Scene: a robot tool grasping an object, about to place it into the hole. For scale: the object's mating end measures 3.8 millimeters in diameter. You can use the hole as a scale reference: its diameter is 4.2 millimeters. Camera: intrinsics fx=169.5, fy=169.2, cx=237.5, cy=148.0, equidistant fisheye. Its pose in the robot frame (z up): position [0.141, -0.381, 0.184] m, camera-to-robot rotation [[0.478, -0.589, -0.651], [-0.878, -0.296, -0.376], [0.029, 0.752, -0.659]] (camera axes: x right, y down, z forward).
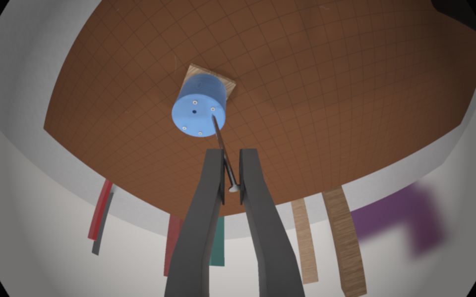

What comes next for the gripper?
Tilt the object's rear end 15.4° left, pivoting on its tip. Move the object 17 mm left and 10 mm away from the camera. Then guide it straight in.

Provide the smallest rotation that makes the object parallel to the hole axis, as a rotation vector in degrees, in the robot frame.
[-15, -4, 0]

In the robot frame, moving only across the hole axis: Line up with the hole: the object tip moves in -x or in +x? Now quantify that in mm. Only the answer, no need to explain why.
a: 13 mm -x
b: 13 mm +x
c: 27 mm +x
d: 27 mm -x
a

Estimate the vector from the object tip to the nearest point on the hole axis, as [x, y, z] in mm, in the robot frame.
[-12.7, 14.3, 0.0]

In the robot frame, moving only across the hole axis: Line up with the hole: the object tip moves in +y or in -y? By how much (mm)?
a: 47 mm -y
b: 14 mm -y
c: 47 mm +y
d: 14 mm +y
d

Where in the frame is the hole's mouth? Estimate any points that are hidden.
x=194, y=111

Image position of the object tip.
x=212, y=113

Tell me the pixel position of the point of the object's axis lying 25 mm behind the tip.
x=218, y=133

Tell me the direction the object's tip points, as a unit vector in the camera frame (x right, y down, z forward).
[-0.29, -0.76, 0.58]

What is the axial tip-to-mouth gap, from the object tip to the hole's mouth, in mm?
10 mm

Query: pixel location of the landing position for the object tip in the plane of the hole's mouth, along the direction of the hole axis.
x=213, y=107

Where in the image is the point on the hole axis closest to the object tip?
x=192, y=118
